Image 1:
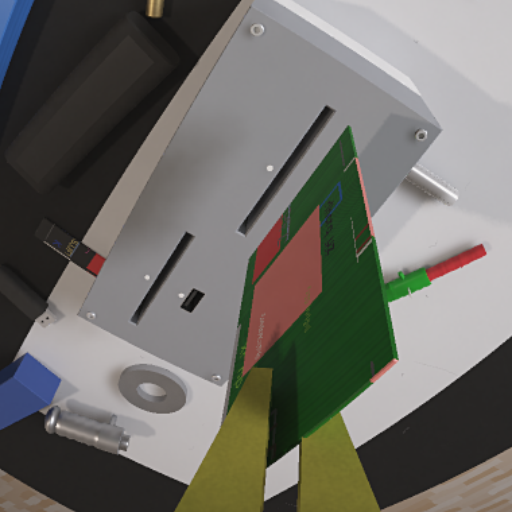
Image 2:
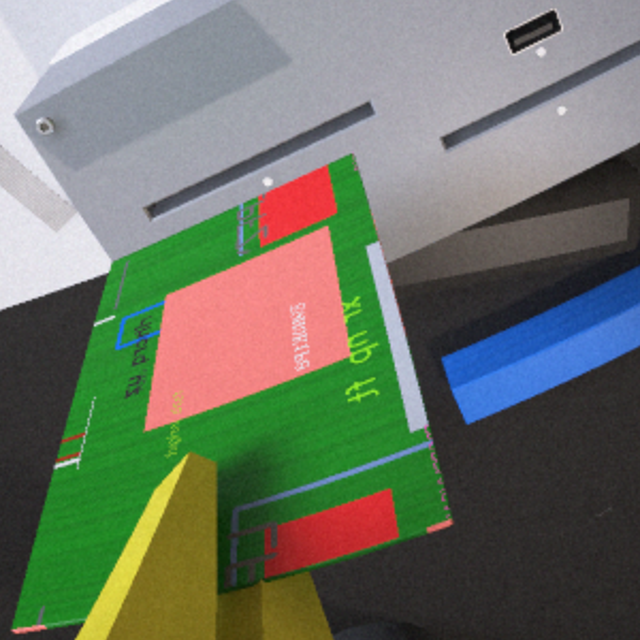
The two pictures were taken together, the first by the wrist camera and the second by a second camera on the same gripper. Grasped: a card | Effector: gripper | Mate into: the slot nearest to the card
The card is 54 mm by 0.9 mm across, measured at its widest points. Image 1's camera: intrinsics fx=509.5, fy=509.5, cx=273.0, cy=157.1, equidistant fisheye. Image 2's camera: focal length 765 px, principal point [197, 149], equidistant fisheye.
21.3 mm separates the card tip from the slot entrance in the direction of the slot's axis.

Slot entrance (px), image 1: [282, 175]
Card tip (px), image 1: [296, 197]
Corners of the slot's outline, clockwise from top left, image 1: [325, 106], [334, 111], [244, 235], [236, 231]
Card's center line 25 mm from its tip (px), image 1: [294, 244]
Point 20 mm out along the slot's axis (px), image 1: [279, 204]
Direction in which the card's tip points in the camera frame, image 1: [0.06, -0.41, 0.91]
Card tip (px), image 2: [228, 211]
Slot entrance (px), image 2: [257, 163]
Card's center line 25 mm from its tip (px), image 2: [225, 282]
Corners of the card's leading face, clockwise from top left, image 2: [117, 258], [346, 155], [348, 158], [120, 262]
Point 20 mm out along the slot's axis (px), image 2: [259, 206]
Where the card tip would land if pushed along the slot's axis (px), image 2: [230, 165]
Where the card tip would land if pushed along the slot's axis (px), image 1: [297, 166]

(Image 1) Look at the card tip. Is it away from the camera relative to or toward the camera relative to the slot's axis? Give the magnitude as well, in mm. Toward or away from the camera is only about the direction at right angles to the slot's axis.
3.7 mm toward

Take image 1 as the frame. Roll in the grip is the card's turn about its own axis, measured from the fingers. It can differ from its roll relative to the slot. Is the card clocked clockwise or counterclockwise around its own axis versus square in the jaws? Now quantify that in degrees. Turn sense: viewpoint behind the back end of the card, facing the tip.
31 degrees clockwise

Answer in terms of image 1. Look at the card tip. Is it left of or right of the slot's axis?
Right

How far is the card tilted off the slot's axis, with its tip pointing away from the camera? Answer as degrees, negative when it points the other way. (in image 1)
0
